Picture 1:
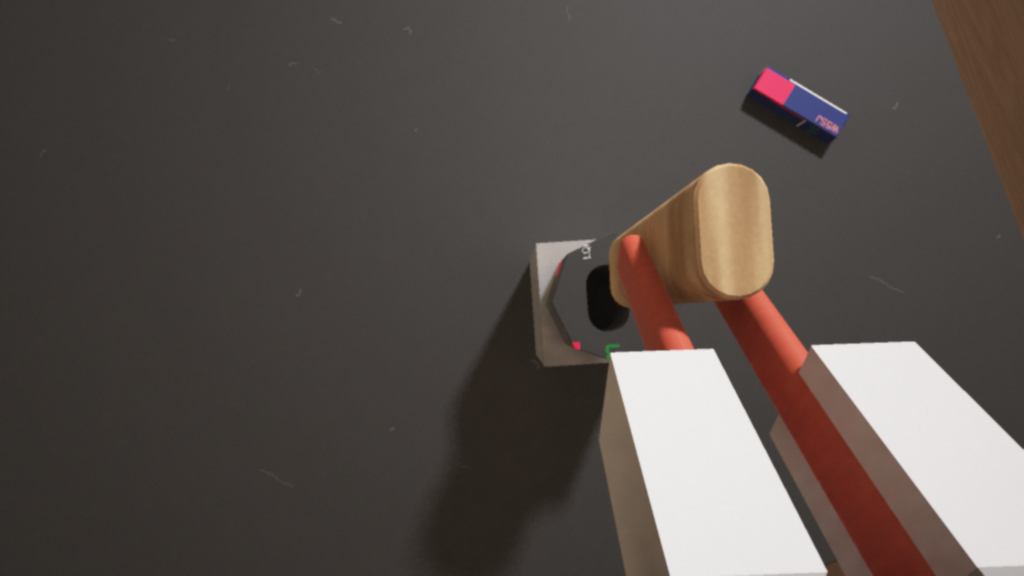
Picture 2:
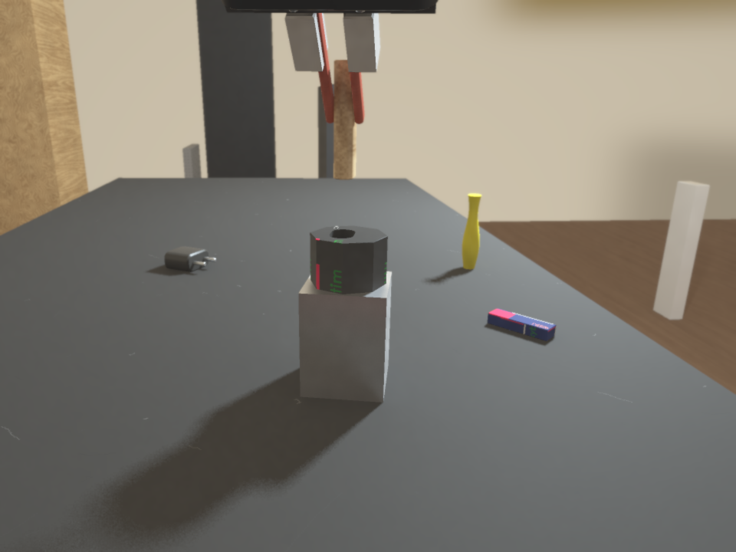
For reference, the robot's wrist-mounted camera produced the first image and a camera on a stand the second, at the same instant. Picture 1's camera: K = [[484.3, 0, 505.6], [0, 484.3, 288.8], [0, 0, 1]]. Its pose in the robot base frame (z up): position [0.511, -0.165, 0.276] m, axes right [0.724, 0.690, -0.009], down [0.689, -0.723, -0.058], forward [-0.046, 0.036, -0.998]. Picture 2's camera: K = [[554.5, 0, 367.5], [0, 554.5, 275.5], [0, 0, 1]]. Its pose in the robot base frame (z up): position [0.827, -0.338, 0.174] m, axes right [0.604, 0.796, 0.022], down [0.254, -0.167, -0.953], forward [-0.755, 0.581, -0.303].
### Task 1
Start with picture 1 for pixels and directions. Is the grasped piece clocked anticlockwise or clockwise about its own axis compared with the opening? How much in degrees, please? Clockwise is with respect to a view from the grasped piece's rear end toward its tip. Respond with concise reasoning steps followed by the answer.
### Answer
Across its tip, its midline runs from [628, 236] to [631, 305]
Matched to the opening, that would run from [627, 236] to [632, 305]
So it's rolled about 2° clockwise
So: Clockwise, 2°
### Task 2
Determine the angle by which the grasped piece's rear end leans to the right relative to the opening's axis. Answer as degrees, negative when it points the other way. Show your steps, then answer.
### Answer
Tip at [629, 271]
50 mm back along its center line: [688, 248]
If it were straight, that would be at [688, 248]
The difference has a component of 0.0 px to the right
At about 4.76 px/mm, that's 0.0 / 4.76 = 0.0 mm
Its rear end leans asin(0.0 / 50) = 0° that way
So: 0
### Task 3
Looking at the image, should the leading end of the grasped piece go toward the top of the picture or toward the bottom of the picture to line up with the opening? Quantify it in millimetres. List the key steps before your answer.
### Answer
Tip at [629, 271], opening at [607, 298]
Gap along the axis ≈ 36.1 mm
Pushed straight in, it lands at [606, 279]
Its miss has a component of 18.2 px toward the top of the picture
Scale that way ≈ 2.58 px/mm
Offset = 18.2 / 2.58 = 7.1 mm
So: Down, 7.1 mm
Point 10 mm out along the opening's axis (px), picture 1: [613, 297]
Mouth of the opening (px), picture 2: [342, 233]
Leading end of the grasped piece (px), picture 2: [344, 177]
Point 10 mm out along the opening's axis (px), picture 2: [342, 218]
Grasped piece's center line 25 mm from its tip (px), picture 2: [345, 138]
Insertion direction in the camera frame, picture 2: [-0.02, 0.95, 0.30]
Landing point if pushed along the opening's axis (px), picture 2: [344, 231]
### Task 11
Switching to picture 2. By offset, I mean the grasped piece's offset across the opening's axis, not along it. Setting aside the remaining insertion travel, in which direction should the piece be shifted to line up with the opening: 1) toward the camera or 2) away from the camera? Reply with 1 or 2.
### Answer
1
